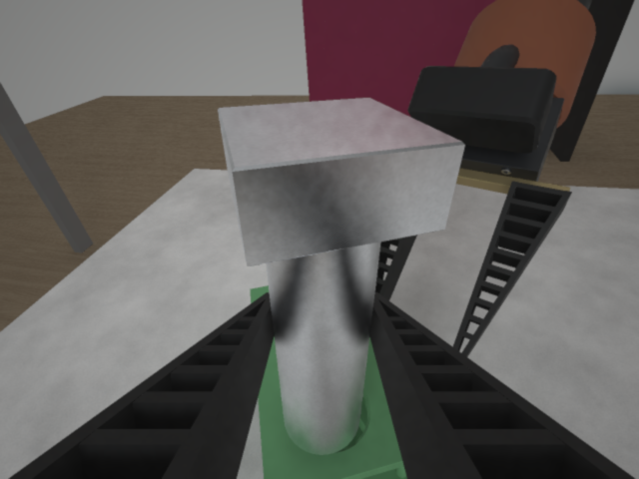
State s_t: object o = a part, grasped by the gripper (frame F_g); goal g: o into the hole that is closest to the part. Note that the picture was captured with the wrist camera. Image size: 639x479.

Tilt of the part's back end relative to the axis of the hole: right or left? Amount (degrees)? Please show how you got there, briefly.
Tip at (321, 415)
50 mm back along its center line: (321, 334)
If it were straight, that would be at (313, 340)
The difference has a component of 9.0 px right
At about 3.04 px/mm, that's 9.0 / 3.04 = 3.0 mm
Its back end leans asin(3.0 / 50) = 3° that way, so its tip points left
Answer: 3 degrees right
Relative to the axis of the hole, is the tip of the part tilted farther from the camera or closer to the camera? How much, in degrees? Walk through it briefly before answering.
Tip at (321, 415)
50 mm back along its center line: (321, 334)
If it were straight, that would be at (313, 340)
The difference has a component of 5.6 px farther from the camera
At about 2.54 px/mm, that's 5.6 / 2.54 = 2.2 mm
Its back end leans asin(2.2 / 50) = 3° that way, so its tip points closer to the camera
Answer: 3 degrees closer
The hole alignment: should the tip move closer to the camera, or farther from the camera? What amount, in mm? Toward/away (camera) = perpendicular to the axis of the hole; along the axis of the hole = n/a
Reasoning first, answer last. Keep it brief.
Tip at (321, 415), hole at (331, 409)
Gap along the axis ≈ 4.6 mm
Pushed straight in, it lands at (322, 421)
Its miss has a component of 10.7 px closer to the camera
Scale that way ≈ 2.4 px/mm
Offset = 10.7 / 2.4 = 4.5 mm
Answer: 4.5 mm farther
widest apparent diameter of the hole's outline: 74 px
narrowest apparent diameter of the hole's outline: 72 px
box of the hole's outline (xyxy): [295, 375, 367, 449]
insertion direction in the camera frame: [0.06, 0.81, 0.59]
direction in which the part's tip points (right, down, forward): [0.00, 0.84, 0.55]
